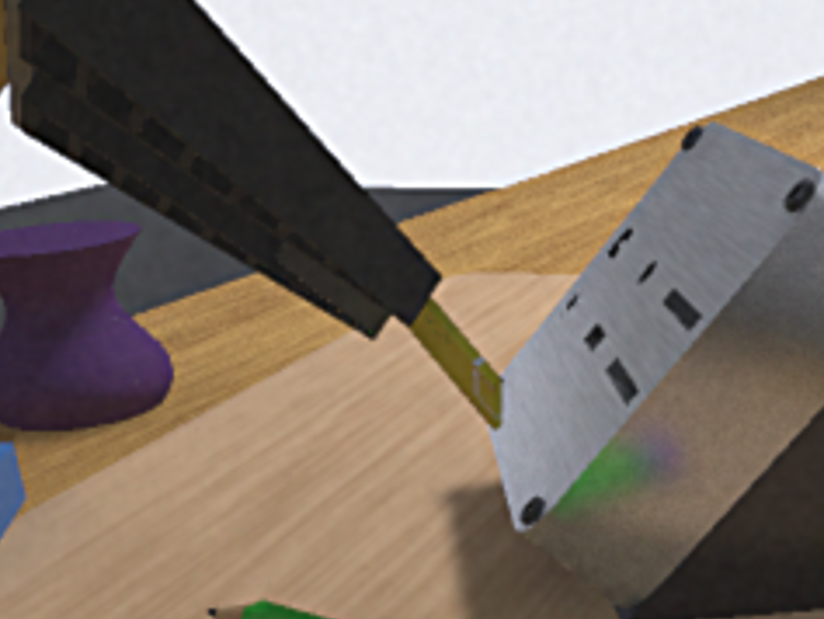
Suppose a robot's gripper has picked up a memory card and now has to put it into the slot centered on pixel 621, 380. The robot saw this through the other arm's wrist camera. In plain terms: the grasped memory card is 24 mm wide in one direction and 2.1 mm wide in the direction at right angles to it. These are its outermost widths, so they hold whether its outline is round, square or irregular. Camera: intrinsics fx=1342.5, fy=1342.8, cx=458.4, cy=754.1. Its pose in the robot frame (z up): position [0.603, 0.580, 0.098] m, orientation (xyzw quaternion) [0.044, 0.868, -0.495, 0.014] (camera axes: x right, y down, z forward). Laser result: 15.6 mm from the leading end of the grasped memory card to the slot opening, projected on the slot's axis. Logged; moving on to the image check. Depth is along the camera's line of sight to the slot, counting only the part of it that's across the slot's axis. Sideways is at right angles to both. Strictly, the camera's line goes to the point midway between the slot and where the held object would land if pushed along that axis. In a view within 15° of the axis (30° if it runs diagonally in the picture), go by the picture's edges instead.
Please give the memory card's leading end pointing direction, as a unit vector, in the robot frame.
[-0.55, 0.51, -0.66]
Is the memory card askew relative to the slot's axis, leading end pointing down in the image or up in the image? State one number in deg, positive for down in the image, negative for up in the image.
10
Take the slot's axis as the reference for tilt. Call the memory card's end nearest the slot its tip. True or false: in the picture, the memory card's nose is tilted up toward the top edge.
False
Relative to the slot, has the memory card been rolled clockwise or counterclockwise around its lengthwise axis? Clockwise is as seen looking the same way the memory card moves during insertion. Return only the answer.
Counterclockwise
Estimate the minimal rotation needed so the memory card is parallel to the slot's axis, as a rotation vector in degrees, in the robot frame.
[-21, 7, 23]
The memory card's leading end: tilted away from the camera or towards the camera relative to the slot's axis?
Towards
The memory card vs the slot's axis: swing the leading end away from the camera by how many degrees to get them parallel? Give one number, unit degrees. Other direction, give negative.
30
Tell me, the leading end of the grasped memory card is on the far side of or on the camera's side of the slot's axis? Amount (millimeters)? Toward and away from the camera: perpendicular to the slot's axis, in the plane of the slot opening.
Hard to tell from this view: probably between 2.0 mm to the camera's side and 8.0 mm to the far side. I'd look again from closer, or from another side.
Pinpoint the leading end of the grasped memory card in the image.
(498, 407)
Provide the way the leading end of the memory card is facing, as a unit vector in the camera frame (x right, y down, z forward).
[0.63, 0.77, -0.10]
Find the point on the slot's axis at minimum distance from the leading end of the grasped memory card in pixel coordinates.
(560, 329)
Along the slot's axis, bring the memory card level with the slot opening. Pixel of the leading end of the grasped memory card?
(559, 455)
